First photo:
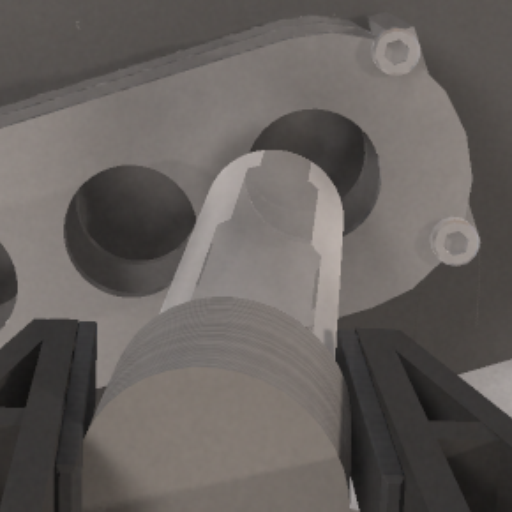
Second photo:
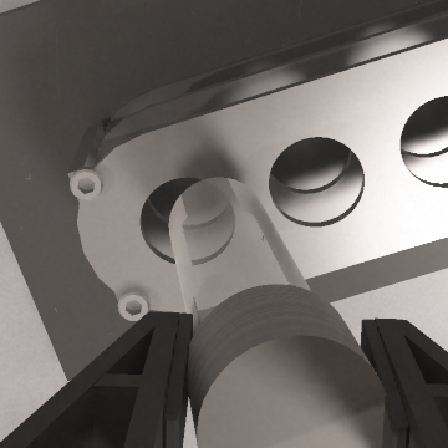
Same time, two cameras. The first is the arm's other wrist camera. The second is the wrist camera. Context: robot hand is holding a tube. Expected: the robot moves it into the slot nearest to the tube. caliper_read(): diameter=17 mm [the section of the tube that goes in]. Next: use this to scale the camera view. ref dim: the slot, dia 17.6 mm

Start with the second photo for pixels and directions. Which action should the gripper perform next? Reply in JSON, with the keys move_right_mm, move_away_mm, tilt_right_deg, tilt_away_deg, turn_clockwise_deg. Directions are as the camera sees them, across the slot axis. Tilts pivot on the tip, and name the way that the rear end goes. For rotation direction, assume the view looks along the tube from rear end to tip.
{"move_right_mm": -5.2, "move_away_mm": 3.4, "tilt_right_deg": -6, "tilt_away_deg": 5, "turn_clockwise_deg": 0}
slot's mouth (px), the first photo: (313, 176)
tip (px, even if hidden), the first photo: (274, 214)
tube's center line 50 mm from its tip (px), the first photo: (233, 392)
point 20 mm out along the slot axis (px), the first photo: (326, 210)
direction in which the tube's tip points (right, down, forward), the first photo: [0.17, -0.15, 0.97]
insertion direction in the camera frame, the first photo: [0.05, -0.06, 1.00]
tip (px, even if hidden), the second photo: (216, 222)
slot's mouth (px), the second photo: (187, 222)
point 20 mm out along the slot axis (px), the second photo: (184, 271)
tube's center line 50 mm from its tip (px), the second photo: (265, 350)
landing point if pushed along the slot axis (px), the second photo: (216, 205)
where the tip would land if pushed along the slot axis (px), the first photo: (271, 200)
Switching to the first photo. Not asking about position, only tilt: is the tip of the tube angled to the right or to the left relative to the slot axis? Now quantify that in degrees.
right, 6.6 degrees
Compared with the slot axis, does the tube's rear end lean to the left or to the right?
left
